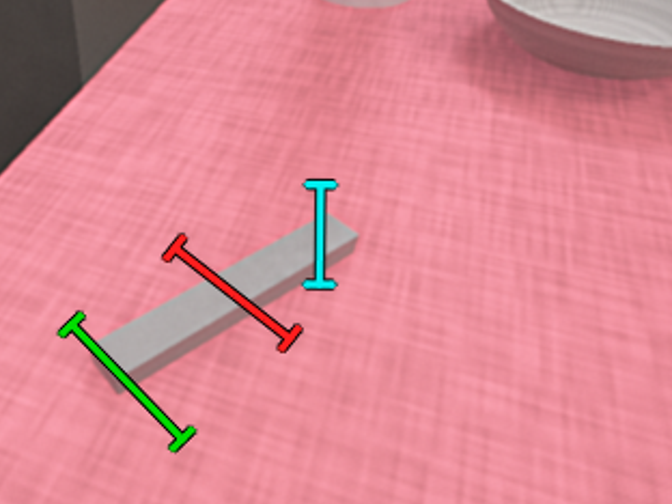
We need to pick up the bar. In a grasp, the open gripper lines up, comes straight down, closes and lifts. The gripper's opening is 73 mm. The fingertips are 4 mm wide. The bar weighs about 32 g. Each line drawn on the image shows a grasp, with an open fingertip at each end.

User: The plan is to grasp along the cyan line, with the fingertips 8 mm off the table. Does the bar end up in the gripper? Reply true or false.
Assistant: false
